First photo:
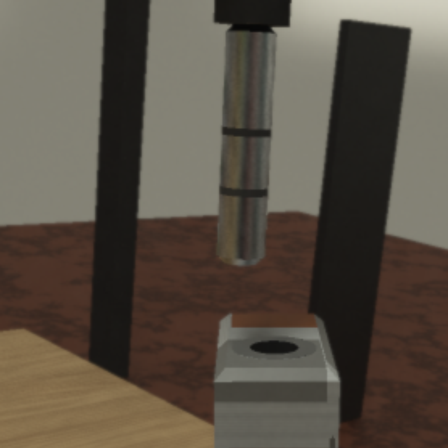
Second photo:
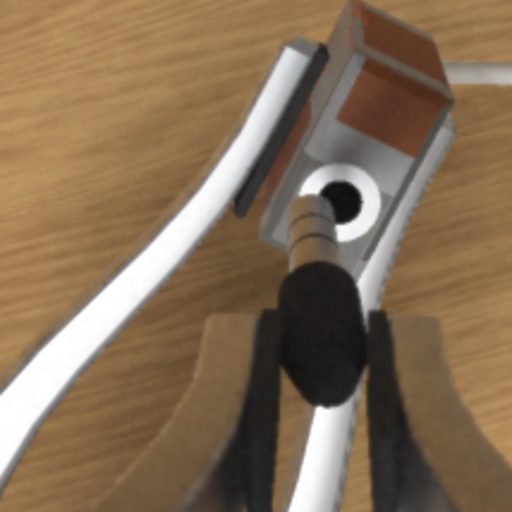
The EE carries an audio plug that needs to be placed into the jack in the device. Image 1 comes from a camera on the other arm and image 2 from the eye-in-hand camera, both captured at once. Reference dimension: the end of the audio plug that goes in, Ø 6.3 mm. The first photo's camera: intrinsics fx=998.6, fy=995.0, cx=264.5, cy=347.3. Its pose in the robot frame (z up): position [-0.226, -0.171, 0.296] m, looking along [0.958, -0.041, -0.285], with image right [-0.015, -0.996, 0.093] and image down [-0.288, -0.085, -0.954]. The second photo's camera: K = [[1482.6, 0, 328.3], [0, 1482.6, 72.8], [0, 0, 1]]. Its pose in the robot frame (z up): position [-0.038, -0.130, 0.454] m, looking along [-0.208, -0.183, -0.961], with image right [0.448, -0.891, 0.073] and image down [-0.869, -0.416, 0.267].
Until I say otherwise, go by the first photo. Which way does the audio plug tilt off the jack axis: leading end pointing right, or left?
Left

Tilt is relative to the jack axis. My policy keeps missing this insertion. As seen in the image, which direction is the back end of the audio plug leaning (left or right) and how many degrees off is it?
Right, 2.8 degrees

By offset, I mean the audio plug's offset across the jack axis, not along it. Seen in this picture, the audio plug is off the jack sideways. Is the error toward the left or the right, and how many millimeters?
Toward the left, 4.5 mm

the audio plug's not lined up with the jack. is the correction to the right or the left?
to the right
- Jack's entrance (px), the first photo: (274,347)
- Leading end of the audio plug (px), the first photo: (240,262)
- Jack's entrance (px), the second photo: (339,202)
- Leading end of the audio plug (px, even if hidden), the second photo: (310,214)
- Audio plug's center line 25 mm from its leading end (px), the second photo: (317,283)
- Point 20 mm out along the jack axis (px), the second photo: (340,249)
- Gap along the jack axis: 11.7 mm
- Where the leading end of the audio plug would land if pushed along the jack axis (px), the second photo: (311,188)
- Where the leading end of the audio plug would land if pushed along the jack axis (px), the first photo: (240,347)
